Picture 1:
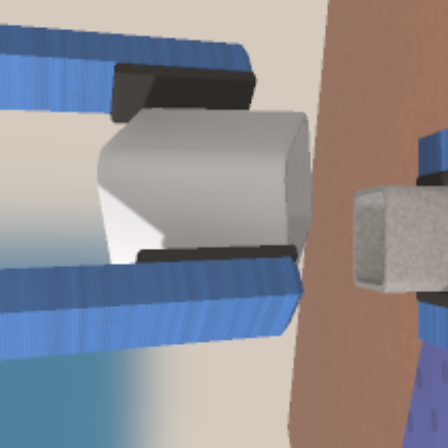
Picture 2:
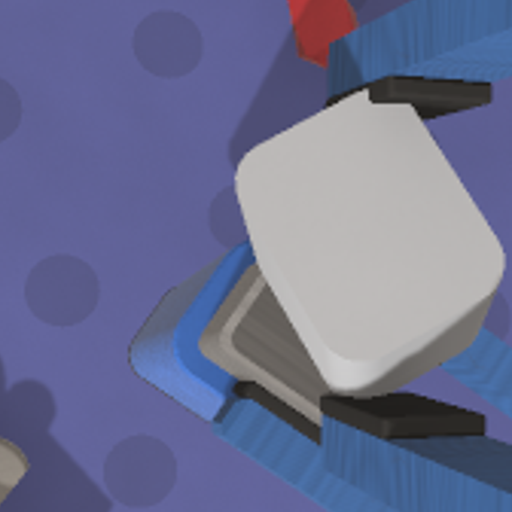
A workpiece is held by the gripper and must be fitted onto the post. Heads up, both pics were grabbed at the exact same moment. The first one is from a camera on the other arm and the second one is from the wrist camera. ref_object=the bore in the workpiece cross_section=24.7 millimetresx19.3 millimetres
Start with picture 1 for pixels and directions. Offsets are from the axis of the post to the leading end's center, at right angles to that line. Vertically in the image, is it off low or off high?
High
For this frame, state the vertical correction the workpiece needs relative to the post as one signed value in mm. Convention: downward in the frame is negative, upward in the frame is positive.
-7.6 mm
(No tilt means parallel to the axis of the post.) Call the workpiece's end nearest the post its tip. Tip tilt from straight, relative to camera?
18.2° toward the camera.
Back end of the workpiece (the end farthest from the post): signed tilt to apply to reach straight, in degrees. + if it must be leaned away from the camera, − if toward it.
-18.2°
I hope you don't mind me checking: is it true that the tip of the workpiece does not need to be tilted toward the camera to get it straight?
Yes
